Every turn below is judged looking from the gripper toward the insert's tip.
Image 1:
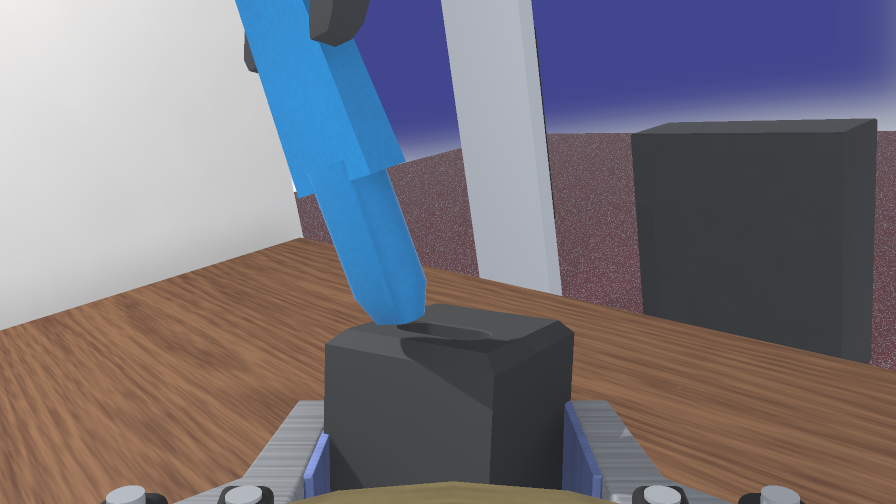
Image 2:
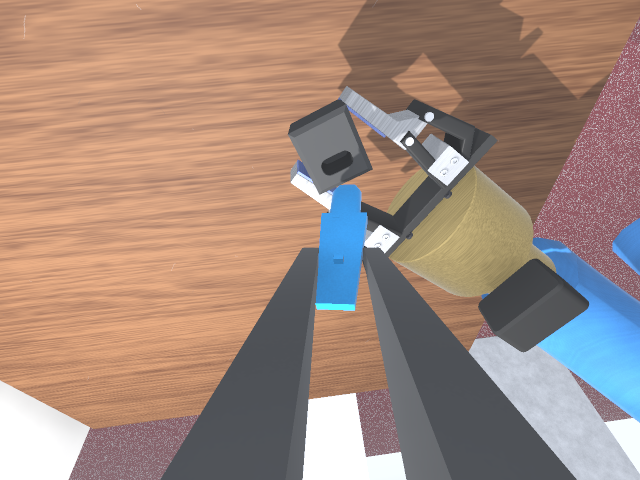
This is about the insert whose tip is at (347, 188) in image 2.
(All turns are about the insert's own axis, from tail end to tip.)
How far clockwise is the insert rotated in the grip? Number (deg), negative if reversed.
-6

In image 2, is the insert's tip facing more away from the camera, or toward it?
away
